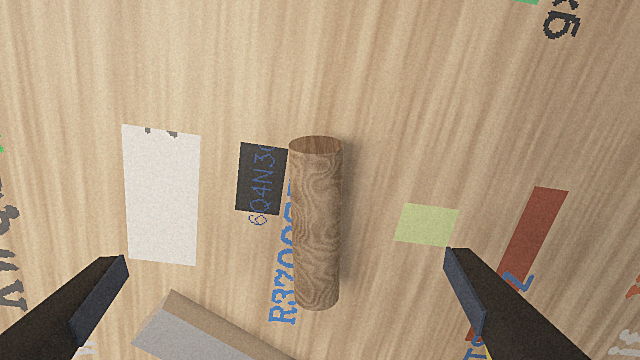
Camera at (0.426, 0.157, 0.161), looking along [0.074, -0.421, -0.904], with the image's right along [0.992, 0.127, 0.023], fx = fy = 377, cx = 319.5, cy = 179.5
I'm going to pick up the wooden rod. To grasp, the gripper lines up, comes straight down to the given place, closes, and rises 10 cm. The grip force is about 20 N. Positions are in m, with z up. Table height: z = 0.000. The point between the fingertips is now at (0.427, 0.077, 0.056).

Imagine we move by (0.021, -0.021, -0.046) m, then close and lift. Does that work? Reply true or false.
true

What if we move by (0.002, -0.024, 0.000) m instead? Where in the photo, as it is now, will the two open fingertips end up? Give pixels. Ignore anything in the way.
(138, 317) and (431, 309)
